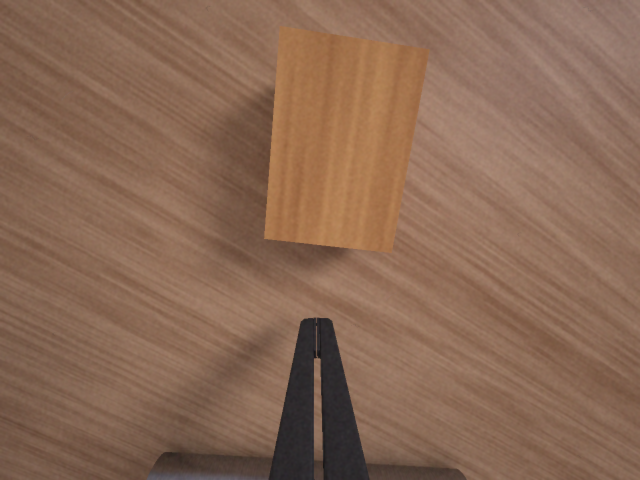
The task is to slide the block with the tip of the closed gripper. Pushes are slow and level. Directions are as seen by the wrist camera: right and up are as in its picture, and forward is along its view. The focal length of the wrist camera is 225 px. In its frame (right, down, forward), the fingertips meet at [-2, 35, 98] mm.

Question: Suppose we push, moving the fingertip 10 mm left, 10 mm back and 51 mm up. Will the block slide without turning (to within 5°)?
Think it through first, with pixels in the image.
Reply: The push goes from [316, 321] to [291, 198].
In the image, it goes mostly up.
The center of mass is at [337, 157].
The push's line passes left of the center of mass.
Pushing up, left of the center of mass, turns it clockwise.
Answer: No.
